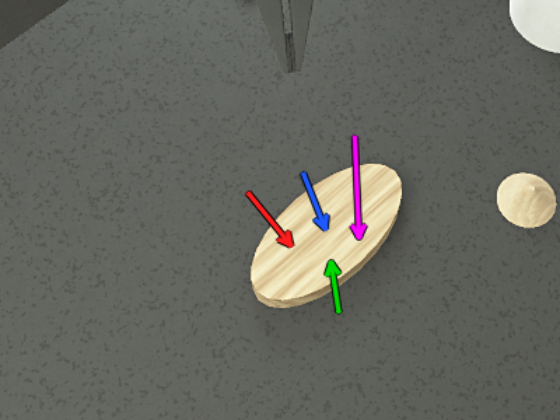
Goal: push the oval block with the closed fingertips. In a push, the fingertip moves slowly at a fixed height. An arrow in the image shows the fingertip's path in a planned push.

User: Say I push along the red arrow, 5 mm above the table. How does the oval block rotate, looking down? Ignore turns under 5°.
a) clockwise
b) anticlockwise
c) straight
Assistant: b
